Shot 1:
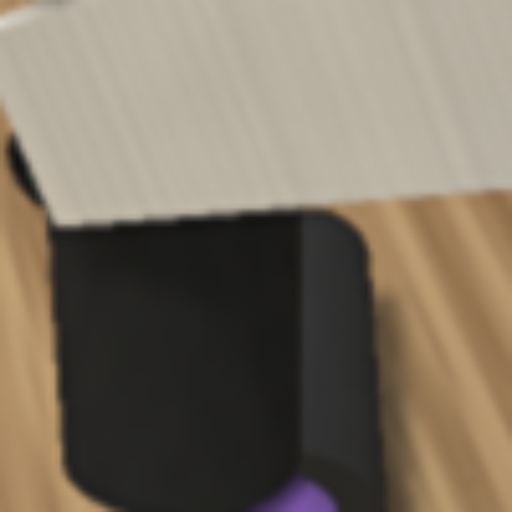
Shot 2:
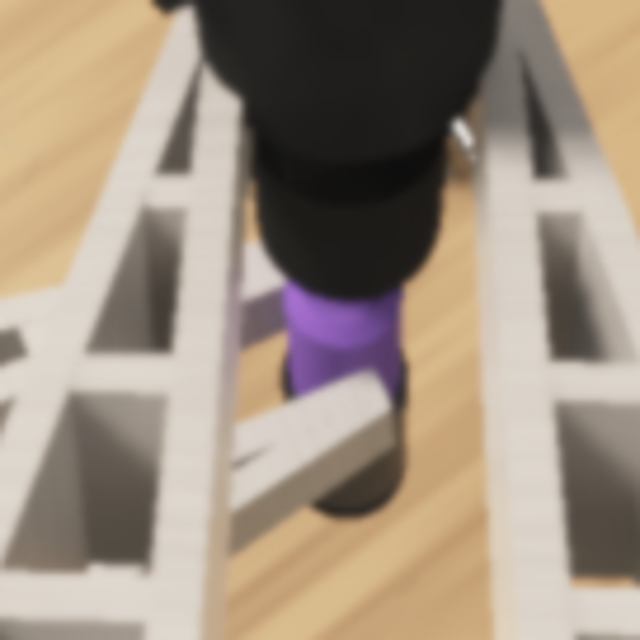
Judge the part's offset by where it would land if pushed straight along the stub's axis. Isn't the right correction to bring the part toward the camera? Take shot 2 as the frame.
Yes
